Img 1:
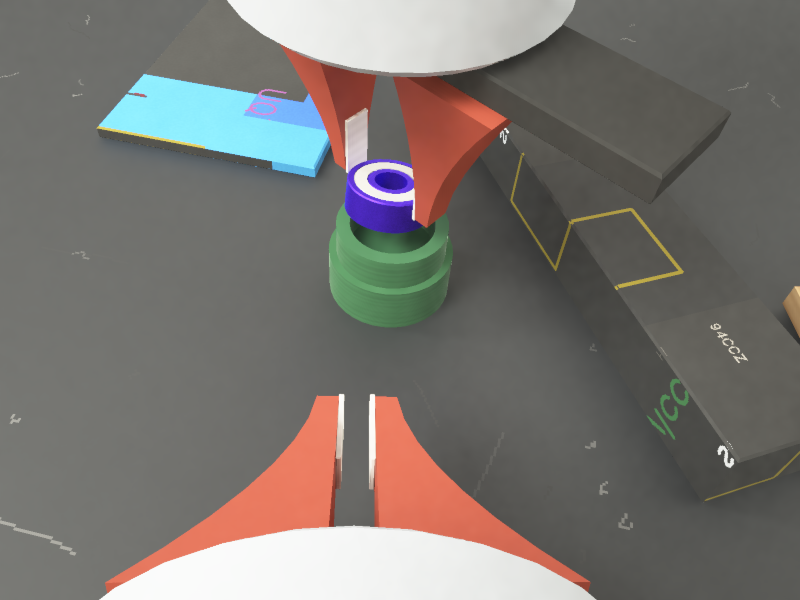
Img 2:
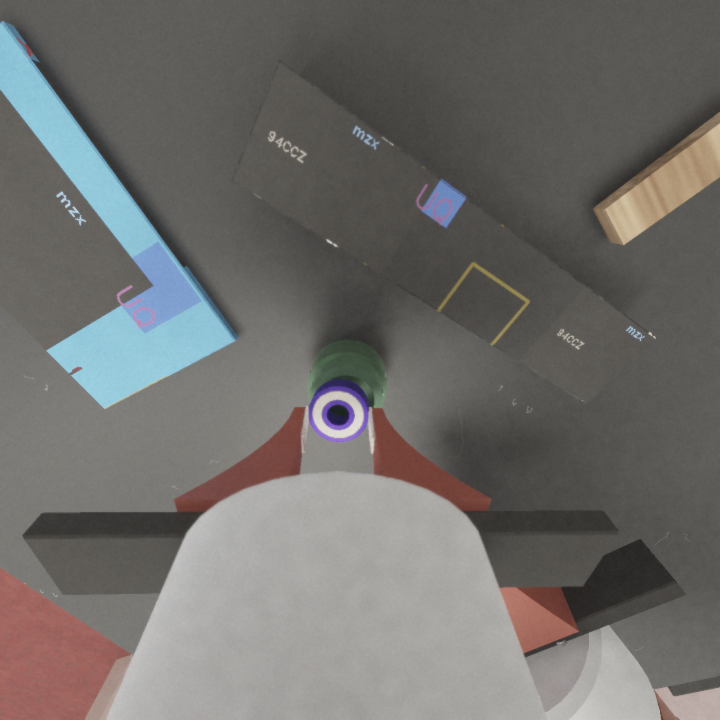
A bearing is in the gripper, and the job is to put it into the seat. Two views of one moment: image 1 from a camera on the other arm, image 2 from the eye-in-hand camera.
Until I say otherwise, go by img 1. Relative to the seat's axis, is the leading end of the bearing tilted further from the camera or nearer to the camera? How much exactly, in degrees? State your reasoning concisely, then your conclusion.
Leading end at (387, 208)
10 mm back along its center line: (392, 173)
If it were straight, that would be at (389, 177)
The difference has a component of 4.1 px further from the camera
At about 2.64 px/mm, that's 4.1 / 2.64 = 1.6 mm
Its rear end leans asin(1.6 / 10) = 9° that way, so its leading end points nearer to the camera
Answer: nearer, 9°
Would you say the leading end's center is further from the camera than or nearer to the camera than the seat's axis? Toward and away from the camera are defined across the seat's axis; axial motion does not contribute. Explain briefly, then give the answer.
Img 1: leading end at (387, 208), seat at (392, 222)
Img 2: leading end at (340, 406), seat at (346, 400)
Let g be the gap along the axis, d the offset away from img 1's camera, and s the offset to the right in img 1
s ≈ -1.6 mm
In img 1 it looks 3.5 mm out along the axis: 0.73 g + 0.68 d = 3.5
In img 2 it looks 2.2 mm out along the axis: 0.54 g - 0.62 d - 0.58 s = 2.2
Solving: g = 3.7 mm, d = 1.2 mm
Answer: further
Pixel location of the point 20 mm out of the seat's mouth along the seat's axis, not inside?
(396, 159)
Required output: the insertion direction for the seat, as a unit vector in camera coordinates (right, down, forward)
[-0.06, 0.65, 0.76]
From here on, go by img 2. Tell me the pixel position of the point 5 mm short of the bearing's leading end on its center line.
(339, 411)
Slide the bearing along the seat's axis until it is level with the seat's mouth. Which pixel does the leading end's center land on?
(340, 400)
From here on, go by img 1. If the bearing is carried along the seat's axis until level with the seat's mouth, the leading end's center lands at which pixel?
(386, 219)
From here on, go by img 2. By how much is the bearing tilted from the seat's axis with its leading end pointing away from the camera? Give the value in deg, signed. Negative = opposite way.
9
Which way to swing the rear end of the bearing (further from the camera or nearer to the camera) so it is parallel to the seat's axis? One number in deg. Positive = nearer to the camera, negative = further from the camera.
-9
